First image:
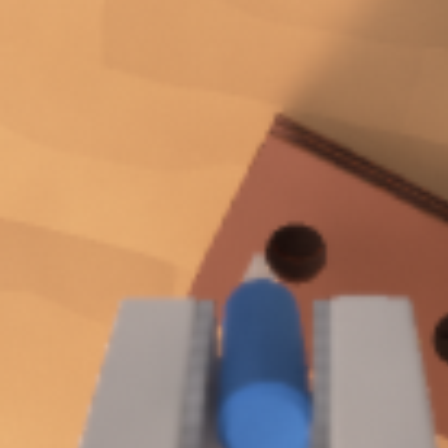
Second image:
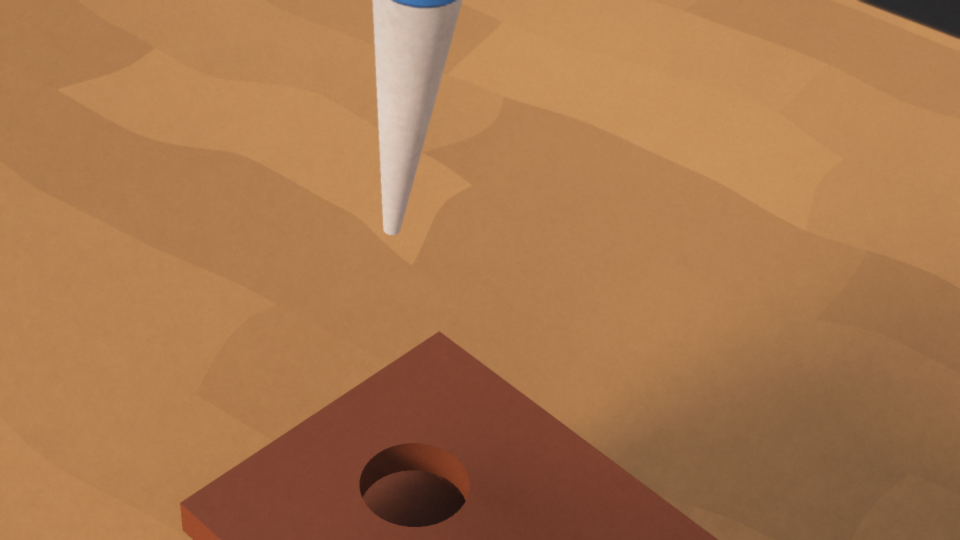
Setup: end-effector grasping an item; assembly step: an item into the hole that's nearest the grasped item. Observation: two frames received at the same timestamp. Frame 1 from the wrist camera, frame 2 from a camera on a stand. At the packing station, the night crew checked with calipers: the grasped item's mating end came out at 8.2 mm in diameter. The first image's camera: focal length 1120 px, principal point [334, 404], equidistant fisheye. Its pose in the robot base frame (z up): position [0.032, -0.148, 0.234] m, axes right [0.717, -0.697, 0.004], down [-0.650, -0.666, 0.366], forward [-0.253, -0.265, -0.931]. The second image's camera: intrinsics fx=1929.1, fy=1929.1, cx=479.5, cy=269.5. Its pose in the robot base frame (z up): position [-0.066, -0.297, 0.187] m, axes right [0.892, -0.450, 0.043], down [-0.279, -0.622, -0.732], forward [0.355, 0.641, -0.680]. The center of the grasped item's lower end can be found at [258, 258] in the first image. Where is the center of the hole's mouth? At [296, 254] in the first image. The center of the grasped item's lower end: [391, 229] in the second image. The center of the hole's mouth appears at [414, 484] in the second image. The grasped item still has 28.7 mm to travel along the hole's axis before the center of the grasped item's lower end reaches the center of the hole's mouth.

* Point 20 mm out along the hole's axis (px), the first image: [292, 282]
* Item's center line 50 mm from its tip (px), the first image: [263, 364]
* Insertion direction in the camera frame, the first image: [0.00, -0.37, 0.93]
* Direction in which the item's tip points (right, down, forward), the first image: [-0.08, -0.37, 0.93]
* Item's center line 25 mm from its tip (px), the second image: [414, 22]
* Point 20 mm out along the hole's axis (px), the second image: [418, 348]
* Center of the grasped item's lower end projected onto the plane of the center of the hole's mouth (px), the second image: [388, 429]
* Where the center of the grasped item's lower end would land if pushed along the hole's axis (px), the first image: [268, 220]
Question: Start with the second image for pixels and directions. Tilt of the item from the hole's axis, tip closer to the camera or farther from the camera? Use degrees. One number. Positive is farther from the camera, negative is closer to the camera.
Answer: 1
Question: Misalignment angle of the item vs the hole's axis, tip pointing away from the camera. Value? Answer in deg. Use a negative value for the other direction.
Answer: 1
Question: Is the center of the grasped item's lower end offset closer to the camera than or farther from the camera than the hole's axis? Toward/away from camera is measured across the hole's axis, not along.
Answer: Farther
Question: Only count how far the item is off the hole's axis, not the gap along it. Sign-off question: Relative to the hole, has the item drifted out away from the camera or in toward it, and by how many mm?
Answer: Out away from the camera, 7.5 mm
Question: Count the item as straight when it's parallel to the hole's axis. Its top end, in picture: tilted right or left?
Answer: right
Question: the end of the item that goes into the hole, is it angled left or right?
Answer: left
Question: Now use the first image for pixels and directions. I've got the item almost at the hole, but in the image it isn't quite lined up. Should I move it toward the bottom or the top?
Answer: bottom
